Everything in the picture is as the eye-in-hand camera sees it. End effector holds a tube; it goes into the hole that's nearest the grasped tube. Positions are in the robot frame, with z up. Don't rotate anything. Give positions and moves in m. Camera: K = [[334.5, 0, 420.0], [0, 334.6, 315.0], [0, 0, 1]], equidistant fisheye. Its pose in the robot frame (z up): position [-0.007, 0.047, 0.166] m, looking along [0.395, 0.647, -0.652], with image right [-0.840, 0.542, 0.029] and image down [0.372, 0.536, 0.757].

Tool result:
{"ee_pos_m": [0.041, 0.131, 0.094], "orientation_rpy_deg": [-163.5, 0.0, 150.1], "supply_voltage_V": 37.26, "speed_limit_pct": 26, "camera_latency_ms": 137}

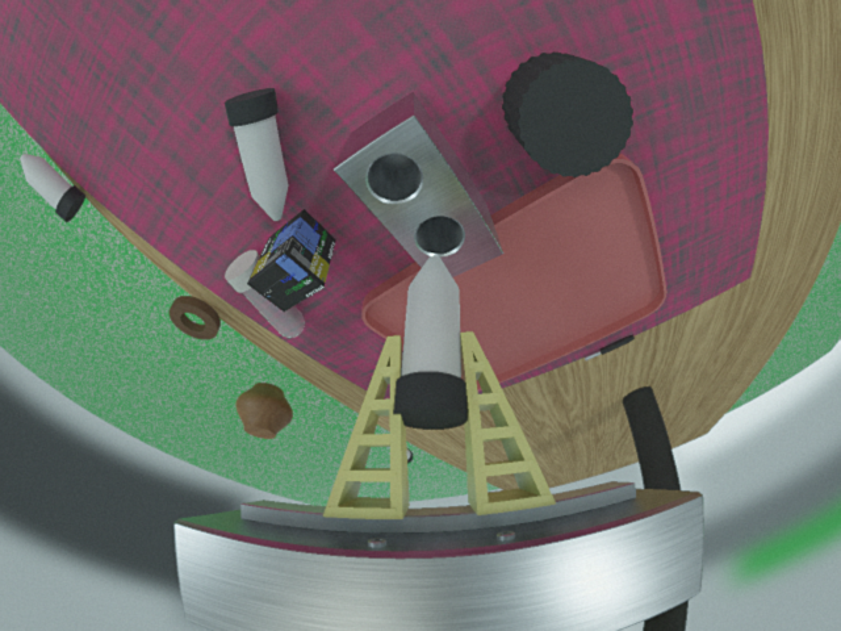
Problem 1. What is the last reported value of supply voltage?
37.26 V
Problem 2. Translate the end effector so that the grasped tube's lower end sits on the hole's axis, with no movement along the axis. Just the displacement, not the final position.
[-0.006, -0.005, 0.000]
